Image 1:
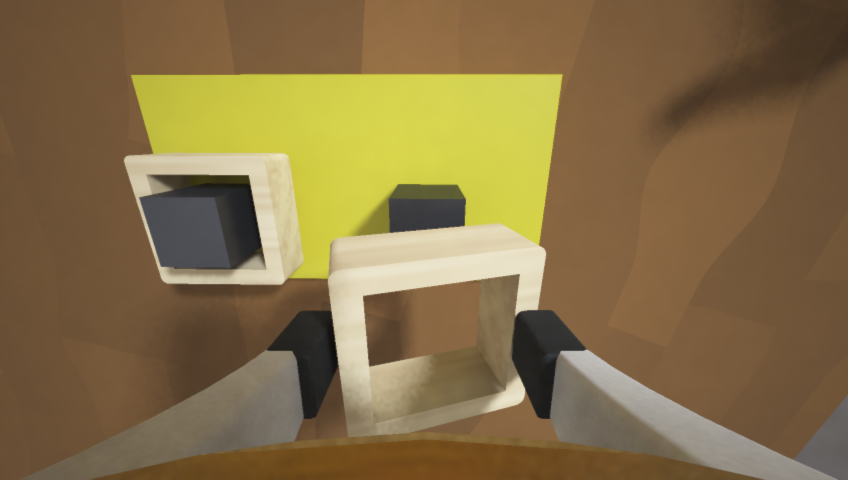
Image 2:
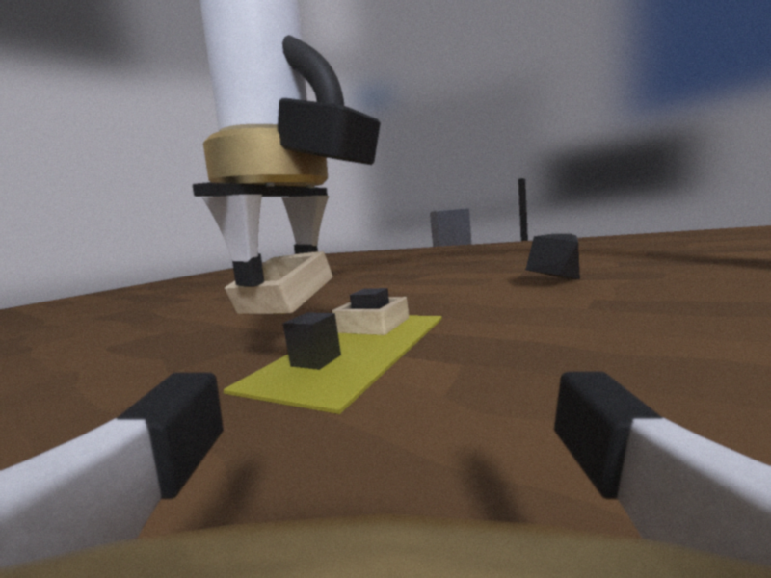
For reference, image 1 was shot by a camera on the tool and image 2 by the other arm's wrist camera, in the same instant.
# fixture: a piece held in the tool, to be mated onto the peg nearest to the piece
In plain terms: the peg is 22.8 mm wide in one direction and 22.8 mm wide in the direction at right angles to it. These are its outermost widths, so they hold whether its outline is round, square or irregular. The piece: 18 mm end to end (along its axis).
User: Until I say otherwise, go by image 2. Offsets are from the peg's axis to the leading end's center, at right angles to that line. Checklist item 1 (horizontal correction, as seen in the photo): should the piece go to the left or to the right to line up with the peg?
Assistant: Right

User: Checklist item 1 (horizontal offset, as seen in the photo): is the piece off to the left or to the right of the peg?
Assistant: Left

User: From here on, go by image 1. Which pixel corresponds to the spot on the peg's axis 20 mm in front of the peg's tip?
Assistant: [426, 261]

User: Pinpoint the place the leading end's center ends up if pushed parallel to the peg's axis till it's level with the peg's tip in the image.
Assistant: [424, 282]

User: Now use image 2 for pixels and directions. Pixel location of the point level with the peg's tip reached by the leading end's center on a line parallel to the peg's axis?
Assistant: [290, 317]

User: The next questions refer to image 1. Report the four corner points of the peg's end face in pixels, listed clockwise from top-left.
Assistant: [388, 198], [466, 199], [462, 269], [391, 269]

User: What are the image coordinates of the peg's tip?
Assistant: [426, 235]

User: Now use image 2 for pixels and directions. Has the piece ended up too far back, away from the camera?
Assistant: Yes

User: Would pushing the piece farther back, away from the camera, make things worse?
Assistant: Yes

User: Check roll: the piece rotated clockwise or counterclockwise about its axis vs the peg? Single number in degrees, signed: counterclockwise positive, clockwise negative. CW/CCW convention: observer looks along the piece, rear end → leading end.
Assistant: 0

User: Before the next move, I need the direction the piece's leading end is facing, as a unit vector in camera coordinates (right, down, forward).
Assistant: [0.26, 0.88, 0.41]

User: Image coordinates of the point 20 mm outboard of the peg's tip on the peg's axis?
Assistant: [304, 286]

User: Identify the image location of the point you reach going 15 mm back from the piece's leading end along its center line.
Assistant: [277, 273]

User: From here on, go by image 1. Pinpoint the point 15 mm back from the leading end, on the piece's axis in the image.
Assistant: [441, 342]

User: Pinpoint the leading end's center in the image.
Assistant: [423, 307]

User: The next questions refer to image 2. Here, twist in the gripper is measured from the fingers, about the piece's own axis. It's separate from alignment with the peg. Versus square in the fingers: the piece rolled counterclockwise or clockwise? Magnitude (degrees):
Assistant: 0°

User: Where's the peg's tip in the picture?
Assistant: [309, 318]

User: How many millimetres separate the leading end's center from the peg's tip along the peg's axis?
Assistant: 14.8 mm

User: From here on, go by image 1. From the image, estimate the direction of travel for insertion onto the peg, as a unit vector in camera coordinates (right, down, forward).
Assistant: [0.02, -0.33, 0.94]

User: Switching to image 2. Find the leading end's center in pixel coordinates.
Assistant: [286, 294]

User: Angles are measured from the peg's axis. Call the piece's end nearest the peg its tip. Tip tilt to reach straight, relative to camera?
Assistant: 11° toward the camera.

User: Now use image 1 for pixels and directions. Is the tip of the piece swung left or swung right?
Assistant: It's swung left.
